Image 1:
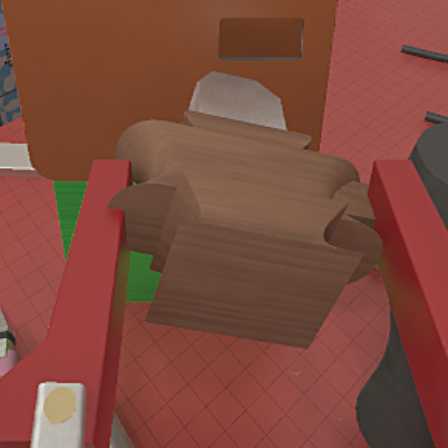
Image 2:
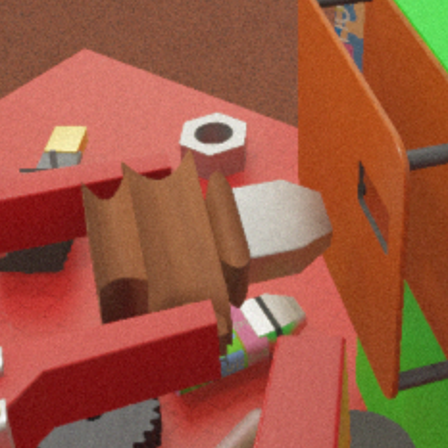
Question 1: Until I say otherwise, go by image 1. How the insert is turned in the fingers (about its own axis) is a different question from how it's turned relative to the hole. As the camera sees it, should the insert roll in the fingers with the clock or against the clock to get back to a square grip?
against the clock
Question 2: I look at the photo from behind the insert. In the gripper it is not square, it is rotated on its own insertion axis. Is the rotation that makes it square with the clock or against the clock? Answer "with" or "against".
against
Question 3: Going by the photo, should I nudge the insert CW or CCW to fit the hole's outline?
Nudge it 15° CCW.
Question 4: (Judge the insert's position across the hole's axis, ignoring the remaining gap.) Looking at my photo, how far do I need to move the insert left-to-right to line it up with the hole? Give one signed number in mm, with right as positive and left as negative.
+10.4 mm
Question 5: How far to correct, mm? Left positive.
-10.4 mm
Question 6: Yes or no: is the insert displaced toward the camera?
No
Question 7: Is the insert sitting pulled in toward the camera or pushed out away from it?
Pushed out away from the camera, 7.7 mm.
